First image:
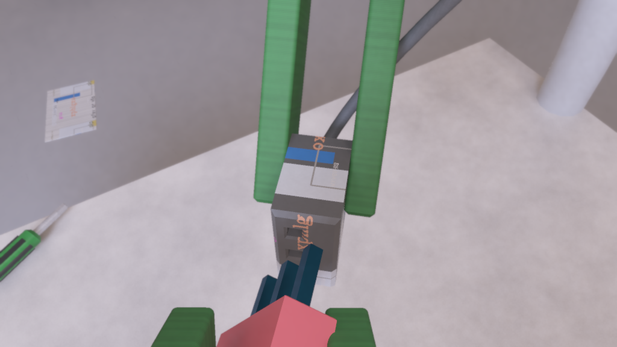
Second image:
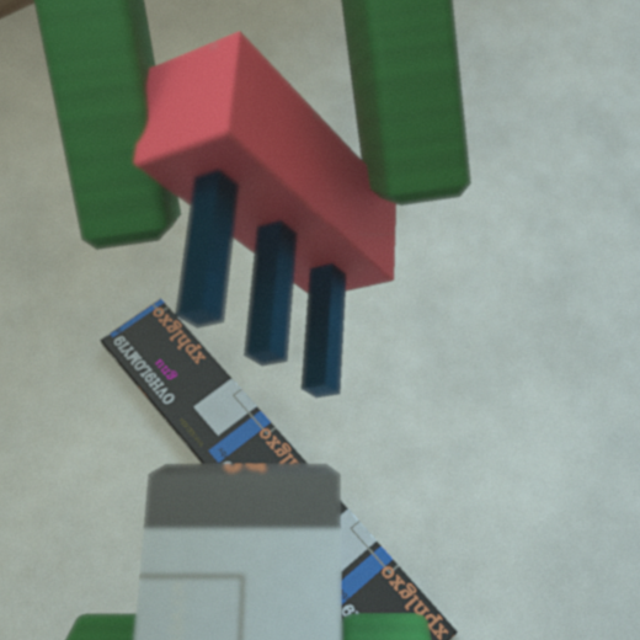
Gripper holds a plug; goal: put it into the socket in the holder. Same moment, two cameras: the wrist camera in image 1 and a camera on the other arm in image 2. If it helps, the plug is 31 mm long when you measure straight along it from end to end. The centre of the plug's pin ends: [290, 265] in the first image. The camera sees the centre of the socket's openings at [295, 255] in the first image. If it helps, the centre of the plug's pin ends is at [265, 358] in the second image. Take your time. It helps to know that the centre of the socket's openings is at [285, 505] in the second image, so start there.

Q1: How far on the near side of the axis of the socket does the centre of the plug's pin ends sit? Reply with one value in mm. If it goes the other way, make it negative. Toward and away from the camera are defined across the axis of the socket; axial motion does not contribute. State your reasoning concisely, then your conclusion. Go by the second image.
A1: The second image: leading end at [265, 358], socket at [285, 505]
The first image: leading end at [290, 265], socket at [295, 255]
Let g be the gap along the axis, d the offset away from the second image's camera, and s the offset to the right in the second image
s ≈ -2.9 mm
In the second image it looks 16.5 mm out along the axis: 0.98 g - 0.22 d = 16.5
In the first image it looks 2.8 mm out along the axis: 0.87 g + 0.48 d + 0.1 s = 2.8
Solving: g = 13.0 mm, d = -17.1 mm
So: 17.1
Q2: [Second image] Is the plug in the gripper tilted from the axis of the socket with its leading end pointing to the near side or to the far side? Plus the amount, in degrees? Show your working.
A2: Leading end at [265, 358]
30 mm back along its center line: [285, 141]
If it were straight, that would be at [272, 141]
The difference has a component of 0.6 px to the near side
At about 4.67 px/mm, that's 0.6 / 4.67 = 0.1 mm
Its rear end leans asin(0.1 / 30) = 0° that way
So: 0°
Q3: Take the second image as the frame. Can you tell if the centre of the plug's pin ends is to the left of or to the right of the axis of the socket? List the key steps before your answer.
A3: Leading end at [265, 358], socket at [285, 505]
Gap along the axis ≈ 13.1 mm
Pushed straight in, it lands at [262, 469]
Its miss has a component of 24.6 px left
Scale that way ≈ 8.48 px/mm
Offset = 24.6 / 8.48 = 2.9 mm
So: left
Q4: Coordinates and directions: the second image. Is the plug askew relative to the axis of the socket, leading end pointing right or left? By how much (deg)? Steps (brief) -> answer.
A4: Leading end at [265, 358]
30 mm back along its center line: [285, 141]
If it were straight, that would be at [272, 141]
The difference has a component of 12.4 px right
At about 7.82 px/mm, that's 12.4 / 7.82 = 1.6 mm
Its rear end leans asin(1.6 / 30) = 3° that way, so its leading end points left
So: 3° left
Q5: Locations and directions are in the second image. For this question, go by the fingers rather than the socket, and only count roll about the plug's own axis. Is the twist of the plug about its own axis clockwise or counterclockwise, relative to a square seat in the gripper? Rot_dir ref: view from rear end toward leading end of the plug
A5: clockwise
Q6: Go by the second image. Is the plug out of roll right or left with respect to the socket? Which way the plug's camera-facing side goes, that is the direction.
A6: left
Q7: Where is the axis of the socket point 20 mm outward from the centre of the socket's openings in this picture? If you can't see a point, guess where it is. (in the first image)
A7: [281, 315]
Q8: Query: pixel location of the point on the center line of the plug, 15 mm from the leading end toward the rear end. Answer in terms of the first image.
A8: [275, 318]
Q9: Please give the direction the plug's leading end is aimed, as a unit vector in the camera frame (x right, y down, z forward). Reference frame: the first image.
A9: [0.22, -0.73, 0.64]
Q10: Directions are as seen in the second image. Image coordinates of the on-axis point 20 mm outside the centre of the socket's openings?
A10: [289, 359]
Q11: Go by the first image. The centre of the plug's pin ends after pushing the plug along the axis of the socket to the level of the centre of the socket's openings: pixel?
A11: [299, 224]
